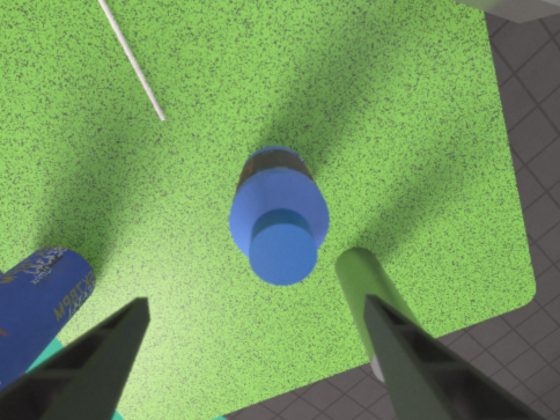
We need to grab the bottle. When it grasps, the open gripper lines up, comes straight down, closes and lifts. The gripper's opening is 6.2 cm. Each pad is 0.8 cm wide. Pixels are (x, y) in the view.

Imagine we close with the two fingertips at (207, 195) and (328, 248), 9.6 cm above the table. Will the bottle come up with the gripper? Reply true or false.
true
